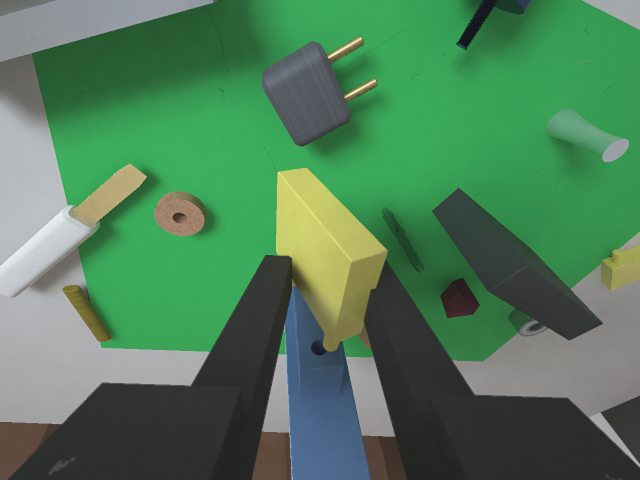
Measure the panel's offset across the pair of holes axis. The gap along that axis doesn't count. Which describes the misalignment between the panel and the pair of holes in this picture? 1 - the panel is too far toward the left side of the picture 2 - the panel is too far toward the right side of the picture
1

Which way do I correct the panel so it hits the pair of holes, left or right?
right

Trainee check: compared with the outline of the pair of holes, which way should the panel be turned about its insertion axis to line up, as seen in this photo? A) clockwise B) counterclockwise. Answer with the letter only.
A

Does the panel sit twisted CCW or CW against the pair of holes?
It sits twisted 21° CCW.

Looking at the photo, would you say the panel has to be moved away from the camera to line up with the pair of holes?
Yes

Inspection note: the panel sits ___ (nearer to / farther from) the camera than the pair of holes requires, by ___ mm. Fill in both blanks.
Nearer to, 1.6 mm

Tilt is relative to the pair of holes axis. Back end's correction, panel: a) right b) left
b

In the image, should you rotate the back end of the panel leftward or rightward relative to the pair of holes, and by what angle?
Leftward, 4°

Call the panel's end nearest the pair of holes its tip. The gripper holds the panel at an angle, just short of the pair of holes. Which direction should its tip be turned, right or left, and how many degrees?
Right, 4 degrees

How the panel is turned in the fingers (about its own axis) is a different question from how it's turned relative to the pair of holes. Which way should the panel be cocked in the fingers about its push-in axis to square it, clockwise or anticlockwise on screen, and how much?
clockwise, 29°

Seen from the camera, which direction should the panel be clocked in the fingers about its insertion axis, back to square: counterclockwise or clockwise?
clockwise
